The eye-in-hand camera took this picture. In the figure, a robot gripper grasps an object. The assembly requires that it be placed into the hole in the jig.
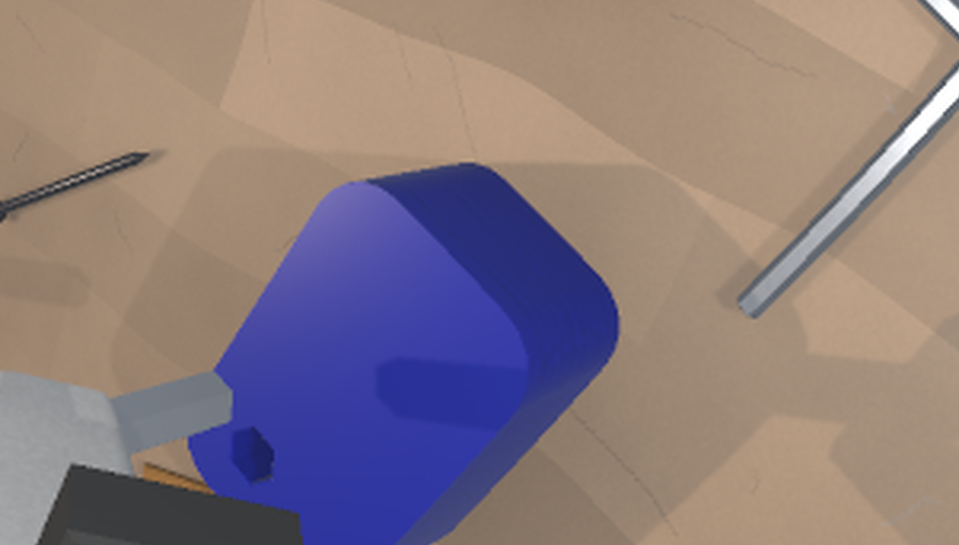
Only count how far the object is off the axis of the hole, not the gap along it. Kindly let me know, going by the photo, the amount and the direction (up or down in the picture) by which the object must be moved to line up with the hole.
Down, 9.6 mm

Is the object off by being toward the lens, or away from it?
Toward the lens, 15.4 mm.

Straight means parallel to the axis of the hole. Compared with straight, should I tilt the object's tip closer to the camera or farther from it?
Closer to the camera.
